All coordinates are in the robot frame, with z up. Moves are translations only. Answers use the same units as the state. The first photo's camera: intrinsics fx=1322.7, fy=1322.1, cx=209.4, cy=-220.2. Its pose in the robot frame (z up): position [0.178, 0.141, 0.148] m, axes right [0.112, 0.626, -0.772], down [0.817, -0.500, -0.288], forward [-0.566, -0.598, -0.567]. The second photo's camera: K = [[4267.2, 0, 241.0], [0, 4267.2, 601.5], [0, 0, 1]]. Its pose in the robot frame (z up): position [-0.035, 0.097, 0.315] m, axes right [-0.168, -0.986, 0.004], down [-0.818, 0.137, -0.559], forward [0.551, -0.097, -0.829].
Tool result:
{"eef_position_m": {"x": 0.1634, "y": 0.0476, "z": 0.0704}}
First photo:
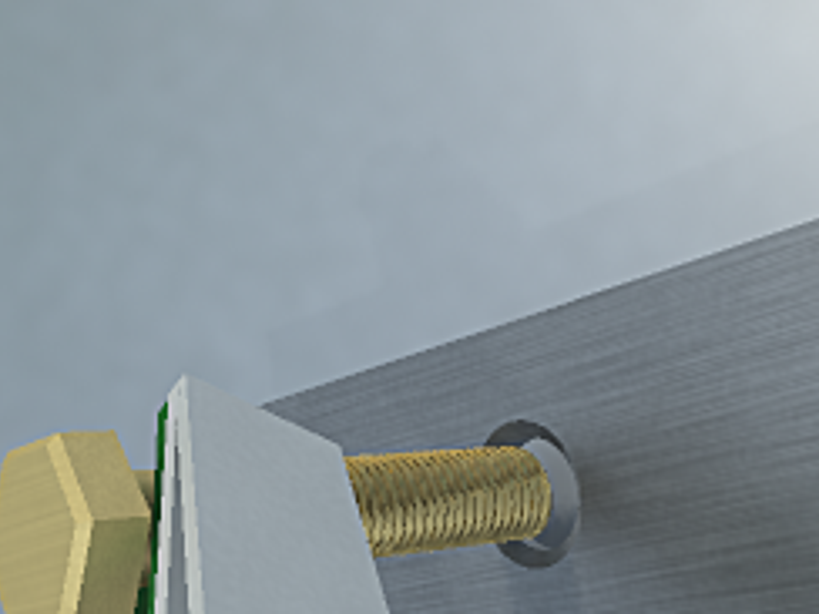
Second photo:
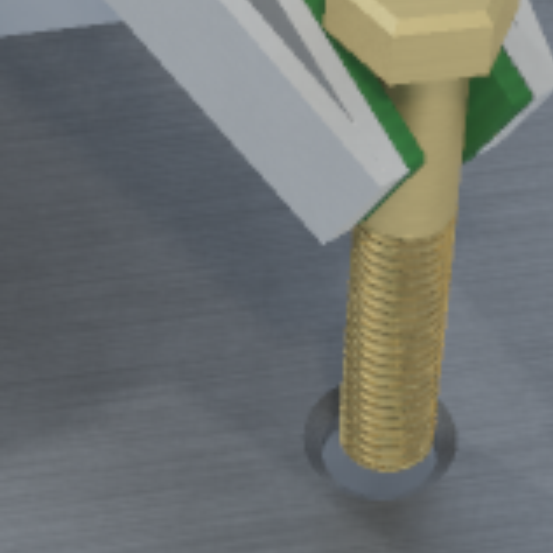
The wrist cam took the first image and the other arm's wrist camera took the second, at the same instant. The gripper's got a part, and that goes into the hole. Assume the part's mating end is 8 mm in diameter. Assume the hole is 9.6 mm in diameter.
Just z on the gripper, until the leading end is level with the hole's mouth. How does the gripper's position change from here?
{"x": 0.0000, "y": 0.0000, "z": -0.0003}
